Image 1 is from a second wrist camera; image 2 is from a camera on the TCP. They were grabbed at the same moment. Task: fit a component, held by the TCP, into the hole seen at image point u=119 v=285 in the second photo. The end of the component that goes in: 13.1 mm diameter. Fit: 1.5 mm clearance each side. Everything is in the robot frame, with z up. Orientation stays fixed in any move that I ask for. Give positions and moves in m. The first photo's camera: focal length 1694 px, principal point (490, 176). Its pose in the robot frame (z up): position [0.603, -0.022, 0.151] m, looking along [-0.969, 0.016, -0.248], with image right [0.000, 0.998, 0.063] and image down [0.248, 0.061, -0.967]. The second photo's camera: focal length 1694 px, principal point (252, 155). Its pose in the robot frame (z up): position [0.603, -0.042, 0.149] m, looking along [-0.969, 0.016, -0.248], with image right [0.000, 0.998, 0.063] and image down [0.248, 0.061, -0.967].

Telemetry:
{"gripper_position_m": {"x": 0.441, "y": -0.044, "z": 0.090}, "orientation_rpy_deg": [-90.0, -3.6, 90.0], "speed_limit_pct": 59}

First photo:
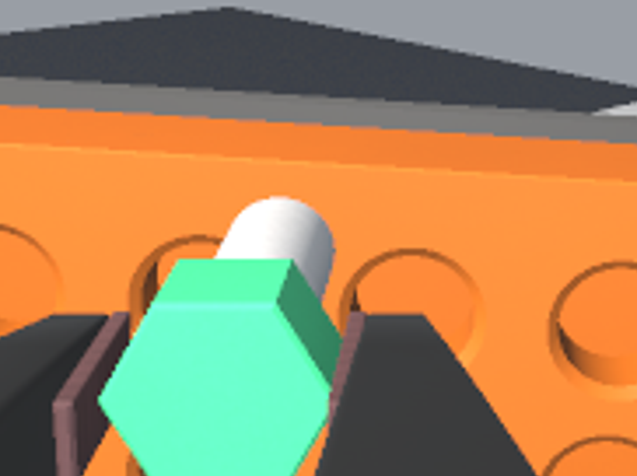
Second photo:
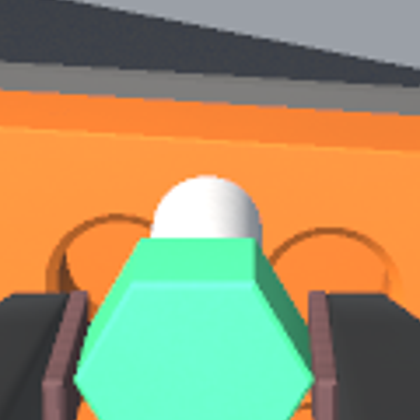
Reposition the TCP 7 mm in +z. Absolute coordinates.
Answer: {"x": 0.441, "y": -0.044, "z": 0.097}
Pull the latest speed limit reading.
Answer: 59%
